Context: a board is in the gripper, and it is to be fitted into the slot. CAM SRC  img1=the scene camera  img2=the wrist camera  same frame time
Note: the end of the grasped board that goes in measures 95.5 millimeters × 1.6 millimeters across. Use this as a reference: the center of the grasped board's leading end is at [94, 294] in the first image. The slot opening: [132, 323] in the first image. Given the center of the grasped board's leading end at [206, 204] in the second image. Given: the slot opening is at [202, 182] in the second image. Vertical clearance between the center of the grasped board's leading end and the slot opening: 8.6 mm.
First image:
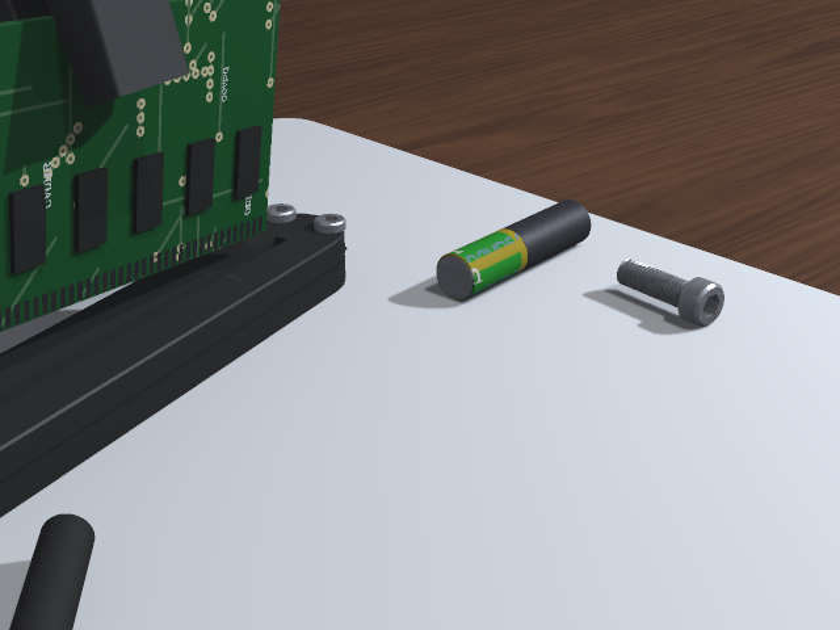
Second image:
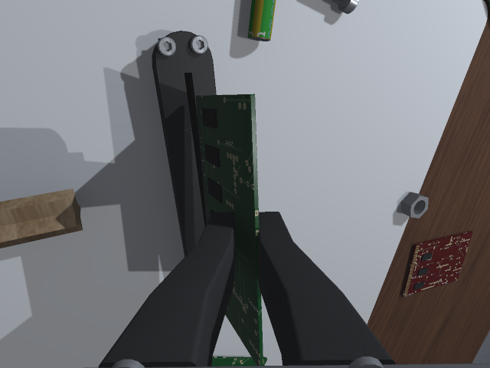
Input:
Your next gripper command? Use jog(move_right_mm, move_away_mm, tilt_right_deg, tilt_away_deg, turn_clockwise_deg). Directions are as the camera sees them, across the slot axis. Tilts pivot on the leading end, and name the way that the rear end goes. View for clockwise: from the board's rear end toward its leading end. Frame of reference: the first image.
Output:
jog(6.2, 5.0, -6, 0, -4)
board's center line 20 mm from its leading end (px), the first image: [95, 186]
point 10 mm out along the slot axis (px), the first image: [127, 273]
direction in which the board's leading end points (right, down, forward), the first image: [-0.10, 0.91, 0.39]
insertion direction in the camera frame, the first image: [0.00, 0.91, 0.42]
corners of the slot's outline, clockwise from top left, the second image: [184, 75], [192, 74], [215, 264], [210, 266]
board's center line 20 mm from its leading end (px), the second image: [222, 219]
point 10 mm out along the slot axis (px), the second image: [207, 189]
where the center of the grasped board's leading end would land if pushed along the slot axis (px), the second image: [201, 197]
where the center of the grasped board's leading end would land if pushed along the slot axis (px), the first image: [99, 338]

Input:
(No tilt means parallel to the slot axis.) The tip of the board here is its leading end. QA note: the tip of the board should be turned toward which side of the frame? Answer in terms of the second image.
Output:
Right

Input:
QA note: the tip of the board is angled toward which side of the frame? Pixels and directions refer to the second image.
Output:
Left
